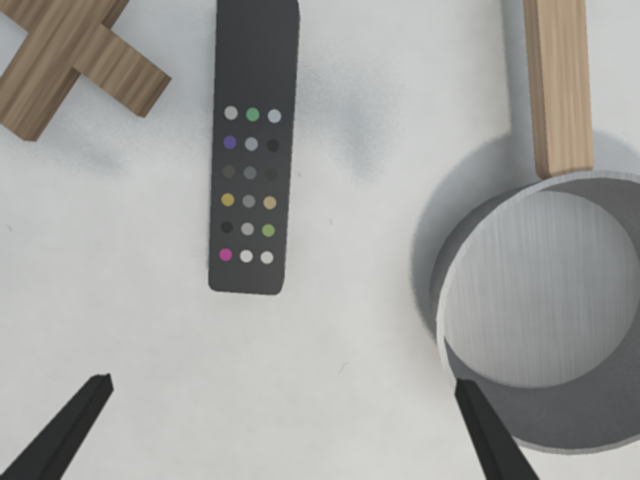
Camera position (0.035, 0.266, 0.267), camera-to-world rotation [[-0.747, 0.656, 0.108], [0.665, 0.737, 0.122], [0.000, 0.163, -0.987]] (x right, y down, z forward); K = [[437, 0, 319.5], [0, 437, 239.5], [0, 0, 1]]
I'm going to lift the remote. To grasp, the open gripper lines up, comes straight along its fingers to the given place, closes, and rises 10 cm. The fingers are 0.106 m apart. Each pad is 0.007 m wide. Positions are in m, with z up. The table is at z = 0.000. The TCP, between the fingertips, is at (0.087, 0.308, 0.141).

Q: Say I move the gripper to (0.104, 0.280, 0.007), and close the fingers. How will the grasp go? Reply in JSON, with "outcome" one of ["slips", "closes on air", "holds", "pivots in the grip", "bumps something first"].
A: {"outcome": "holds"}
